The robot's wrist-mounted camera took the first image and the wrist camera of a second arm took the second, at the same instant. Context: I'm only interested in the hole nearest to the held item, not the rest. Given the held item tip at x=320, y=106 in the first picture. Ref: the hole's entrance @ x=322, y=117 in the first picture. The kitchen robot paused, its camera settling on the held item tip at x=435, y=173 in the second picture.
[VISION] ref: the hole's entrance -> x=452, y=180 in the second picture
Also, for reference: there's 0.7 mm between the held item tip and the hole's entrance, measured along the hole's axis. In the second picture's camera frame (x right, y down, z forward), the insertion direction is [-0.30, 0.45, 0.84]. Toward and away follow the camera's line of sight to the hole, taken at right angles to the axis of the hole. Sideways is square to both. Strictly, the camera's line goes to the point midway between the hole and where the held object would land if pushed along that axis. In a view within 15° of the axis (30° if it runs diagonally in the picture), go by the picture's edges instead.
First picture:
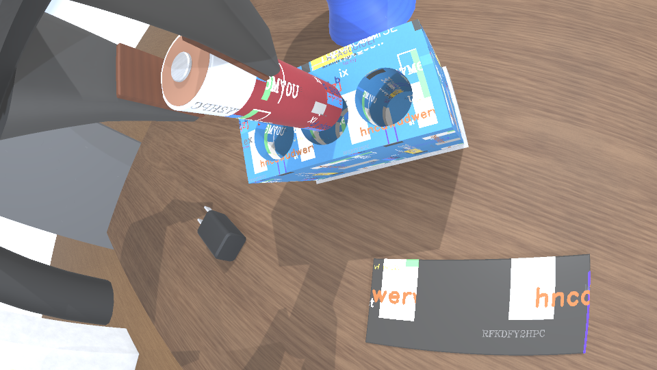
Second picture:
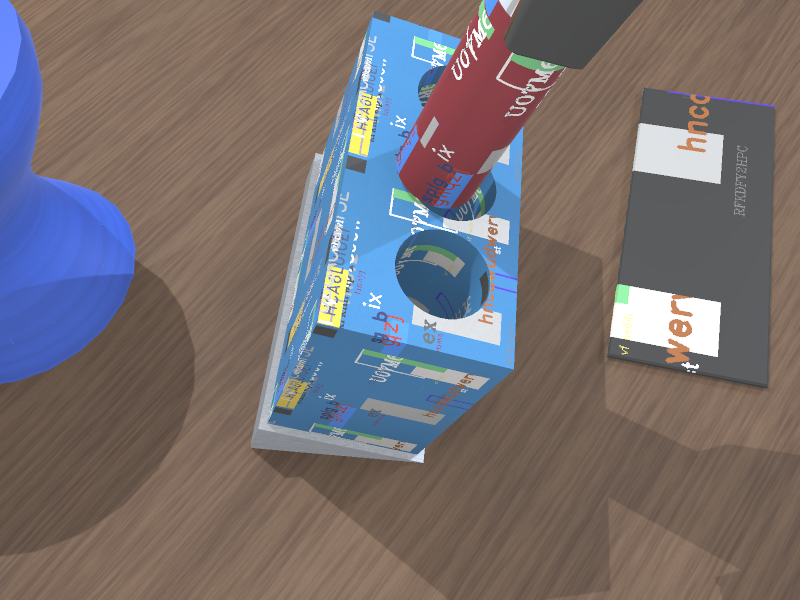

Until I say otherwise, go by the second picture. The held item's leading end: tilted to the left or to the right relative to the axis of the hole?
left
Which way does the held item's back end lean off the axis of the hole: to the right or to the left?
right
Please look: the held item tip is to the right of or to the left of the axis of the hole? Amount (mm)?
4.4 mm left
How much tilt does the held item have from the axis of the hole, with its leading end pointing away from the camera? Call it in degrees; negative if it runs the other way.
-3
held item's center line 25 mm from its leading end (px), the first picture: x=286, y=95
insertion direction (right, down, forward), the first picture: [0.48, -0.04, 0.88]
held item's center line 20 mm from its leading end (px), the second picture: x=469, y=120
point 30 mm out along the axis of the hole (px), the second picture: x=502, y=100
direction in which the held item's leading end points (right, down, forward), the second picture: [-0.34, 0.46, 0.82]
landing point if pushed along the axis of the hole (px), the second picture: x=434, y=175
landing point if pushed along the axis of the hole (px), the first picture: x=320, y=106
